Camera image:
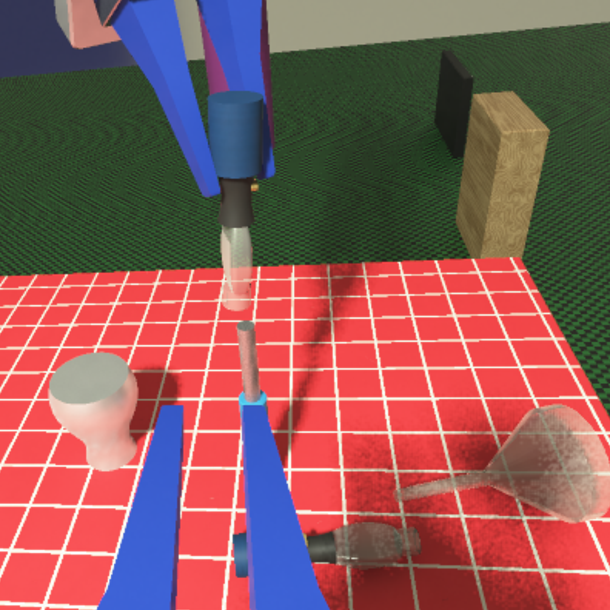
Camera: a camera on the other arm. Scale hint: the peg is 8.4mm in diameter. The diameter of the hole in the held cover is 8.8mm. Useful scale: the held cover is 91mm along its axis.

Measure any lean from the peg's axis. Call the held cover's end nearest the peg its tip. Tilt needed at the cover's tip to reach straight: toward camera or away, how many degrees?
Away, 2°
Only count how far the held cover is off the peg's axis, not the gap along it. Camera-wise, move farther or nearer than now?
Nearer
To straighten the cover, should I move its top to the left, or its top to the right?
Top to the left
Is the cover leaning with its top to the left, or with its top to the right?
Top to the right
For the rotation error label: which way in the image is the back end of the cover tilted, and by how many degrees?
Right, 5°
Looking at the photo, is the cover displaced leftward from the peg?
Yes
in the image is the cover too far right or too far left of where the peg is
too far left
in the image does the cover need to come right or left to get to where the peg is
right
